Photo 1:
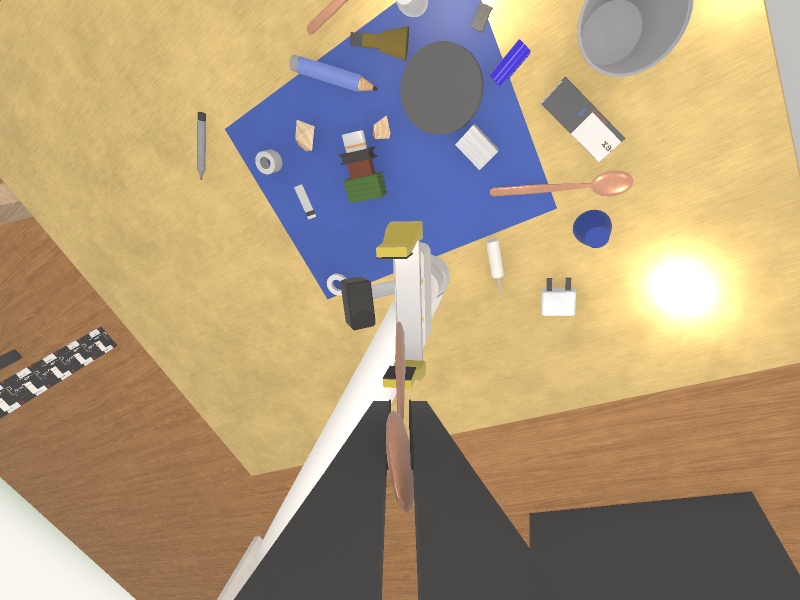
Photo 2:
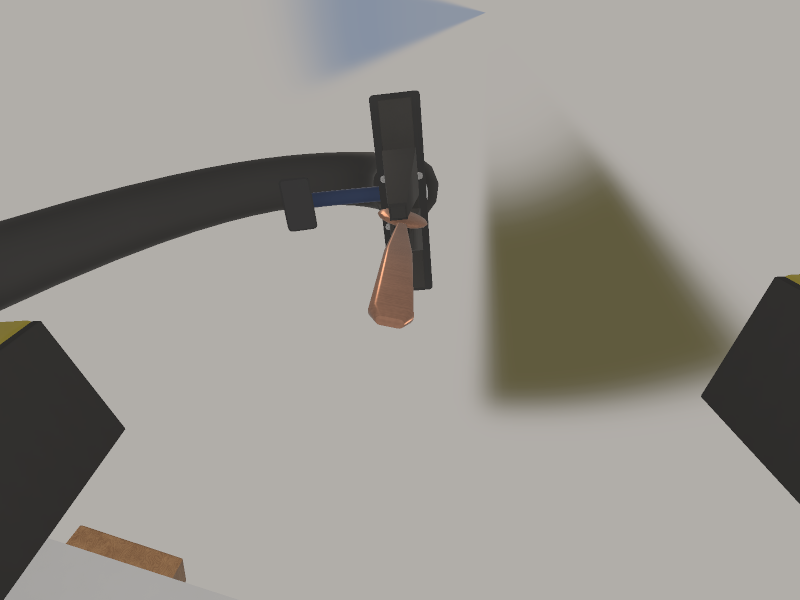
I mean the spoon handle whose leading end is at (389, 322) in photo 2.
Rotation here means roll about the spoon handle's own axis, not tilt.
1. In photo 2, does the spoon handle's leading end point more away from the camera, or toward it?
Toward
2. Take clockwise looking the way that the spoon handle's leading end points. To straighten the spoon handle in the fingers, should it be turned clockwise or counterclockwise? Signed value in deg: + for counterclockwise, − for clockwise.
-17.4
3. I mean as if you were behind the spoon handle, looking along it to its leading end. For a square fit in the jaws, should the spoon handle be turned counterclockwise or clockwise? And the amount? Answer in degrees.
Clockwise, 17.4 degrees
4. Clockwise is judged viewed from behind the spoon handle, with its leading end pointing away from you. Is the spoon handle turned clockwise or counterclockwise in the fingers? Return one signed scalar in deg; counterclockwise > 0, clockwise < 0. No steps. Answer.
17.4
